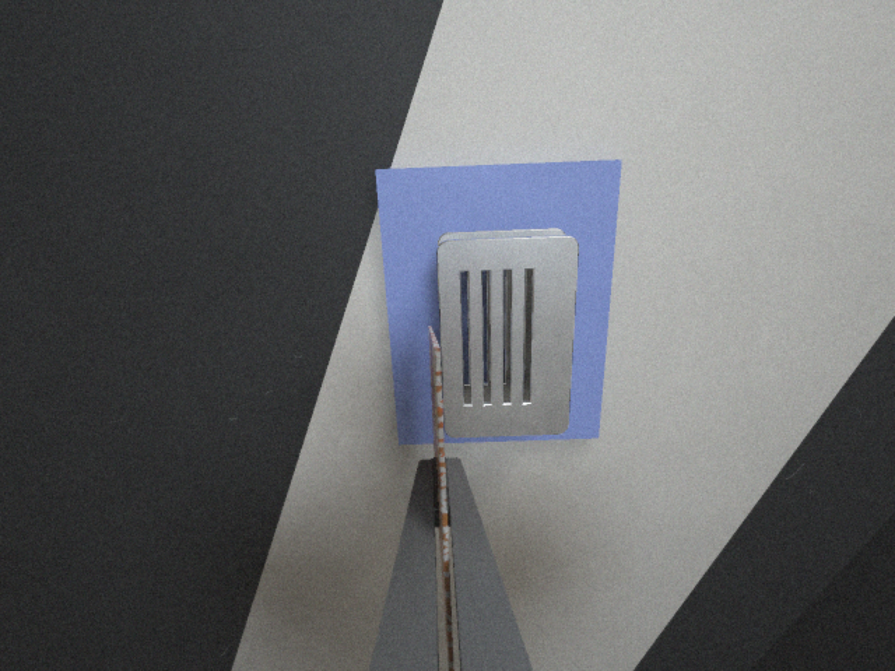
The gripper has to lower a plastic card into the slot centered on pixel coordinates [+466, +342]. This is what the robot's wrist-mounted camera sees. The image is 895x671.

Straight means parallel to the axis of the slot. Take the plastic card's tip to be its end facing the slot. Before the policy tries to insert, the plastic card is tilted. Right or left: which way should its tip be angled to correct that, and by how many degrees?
Right, 3 degrees
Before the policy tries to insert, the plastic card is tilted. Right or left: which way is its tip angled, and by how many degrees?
Left, 3 degrees
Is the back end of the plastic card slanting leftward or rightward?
It slants rightward.
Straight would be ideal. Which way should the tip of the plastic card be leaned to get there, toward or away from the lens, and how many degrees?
Toward the lens, 17°
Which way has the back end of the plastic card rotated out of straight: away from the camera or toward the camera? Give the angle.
Toward the camera, 17°
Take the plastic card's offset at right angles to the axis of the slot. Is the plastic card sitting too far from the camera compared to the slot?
Yes
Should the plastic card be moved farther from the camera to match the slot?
No
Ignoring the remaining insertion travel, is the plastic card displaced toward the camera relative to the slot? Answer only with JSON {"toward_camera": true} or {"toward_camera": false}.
{"toward_camera": false}
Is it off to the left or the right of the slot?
left
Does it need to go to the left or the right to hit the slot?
right
